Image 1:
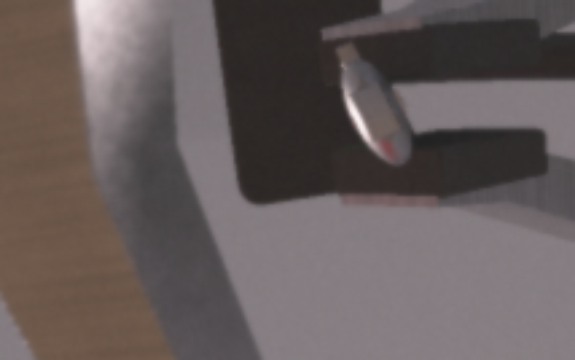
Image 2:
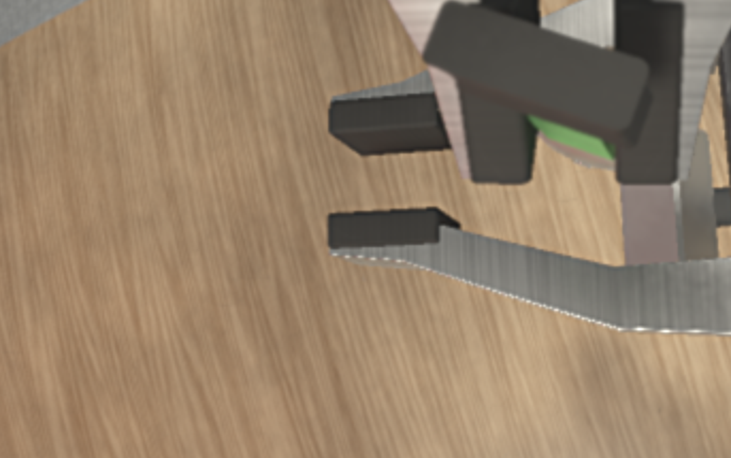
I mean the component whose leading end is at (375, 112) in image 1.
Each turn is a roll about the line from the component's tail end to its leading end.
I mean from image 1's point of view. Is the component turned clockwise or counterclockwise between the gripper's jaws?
Counterclockwise

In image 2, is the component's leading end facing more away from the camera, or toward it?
Away

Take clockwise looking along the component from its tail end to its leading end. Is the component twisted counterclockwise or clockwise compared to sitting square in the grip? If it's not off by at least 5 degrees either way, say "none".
Clockwise

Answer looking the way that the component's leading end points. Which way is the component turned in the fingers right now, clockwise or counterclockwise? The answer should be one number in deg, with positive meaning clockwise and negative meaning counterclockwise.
20

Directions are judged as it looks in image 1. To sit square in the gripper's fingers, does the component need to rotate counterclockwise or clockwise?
Clockwise
